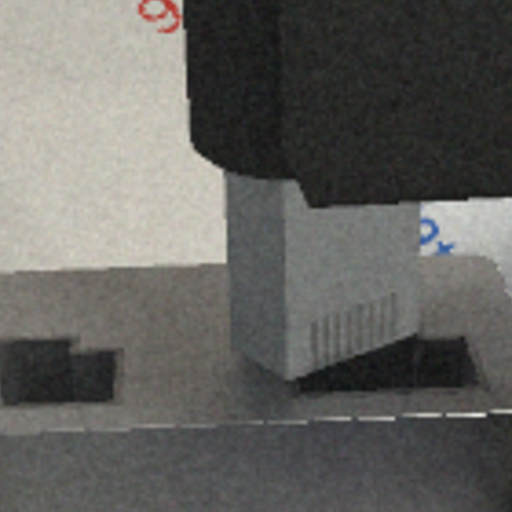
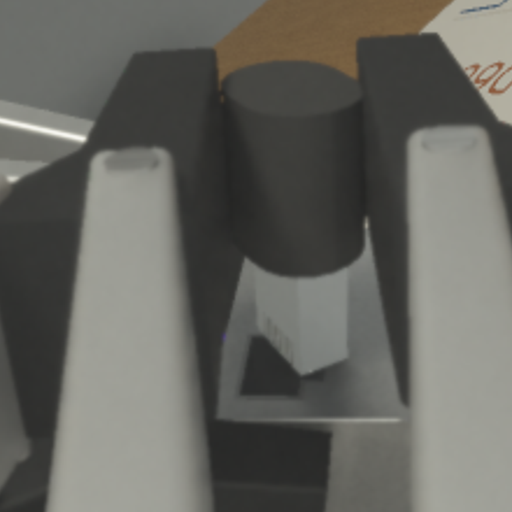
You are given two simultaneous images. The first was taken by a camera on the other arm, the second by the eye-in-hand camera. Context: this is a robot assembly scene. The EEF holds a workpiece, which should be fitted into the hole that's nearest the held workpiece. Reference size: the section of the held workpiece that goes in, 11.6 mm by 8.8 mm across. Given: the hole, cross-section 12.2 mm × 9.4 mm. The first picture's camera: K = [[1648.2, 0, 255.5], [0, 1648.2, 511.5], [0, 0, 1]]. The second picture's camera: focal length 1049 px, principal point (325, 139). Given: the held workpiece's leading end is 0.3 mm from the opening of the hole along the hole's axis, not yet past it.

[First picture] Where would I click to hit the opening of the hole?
(384, 365)
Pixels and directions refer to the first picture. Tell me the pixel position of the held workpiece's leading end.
(324, 342)
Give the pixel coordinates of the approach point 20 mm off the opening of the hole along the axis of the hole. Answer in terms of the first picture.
(390, 83)
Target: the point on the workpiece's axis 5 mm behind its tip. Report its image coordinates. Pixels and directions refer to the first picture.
(324, 277)
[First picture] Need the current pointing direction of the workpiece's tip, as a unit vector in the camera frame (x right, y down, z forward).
[0.03, 0.84, 0.53]
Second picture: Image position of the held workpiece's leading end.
(301, 344)
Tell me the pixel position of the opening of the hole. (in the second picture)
(274, 365)
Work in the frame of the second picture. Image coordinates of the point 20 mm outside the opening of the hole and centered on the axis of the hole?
(263, 225)
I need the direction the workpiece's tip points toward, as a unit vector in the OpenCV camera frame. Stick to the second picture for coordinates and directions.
[0.02, 0.91, 0.41]
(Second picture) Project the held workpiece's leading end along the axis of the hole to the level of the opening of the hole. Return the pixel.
(301, 346)
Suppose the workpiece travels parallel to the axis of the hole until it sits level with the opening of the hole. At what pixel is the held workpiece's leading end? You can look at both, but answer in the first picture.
(324, 346)
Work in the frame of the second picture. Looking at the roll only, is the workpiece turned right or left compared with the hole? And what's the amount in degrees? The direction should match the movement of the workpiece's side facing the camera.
Right, 34.2°
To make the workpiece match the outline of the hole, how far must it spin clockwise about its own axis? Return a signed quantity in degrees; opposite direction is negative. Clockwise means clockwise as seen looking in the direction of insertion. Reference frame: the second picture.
34.2
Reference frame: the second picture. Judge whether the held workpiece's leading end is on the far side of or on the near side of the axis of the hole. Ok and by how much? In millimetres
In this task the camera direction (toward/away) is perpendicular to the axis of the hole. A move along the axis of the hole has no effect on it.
Far side, 3.5 mm
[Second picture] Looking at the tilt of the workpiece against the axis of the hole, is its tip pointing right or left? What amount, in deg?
Left, 1.2°
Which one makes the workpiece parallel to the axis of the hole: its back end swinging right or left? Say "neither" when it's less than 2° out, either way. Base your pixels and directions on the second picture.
neither
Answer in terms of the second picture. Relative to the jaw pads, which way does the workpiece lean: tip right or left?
Left
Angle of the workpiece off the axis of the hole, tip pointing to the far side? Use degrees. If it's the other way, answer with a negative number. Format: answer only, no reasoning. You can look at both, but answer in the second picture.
0.0
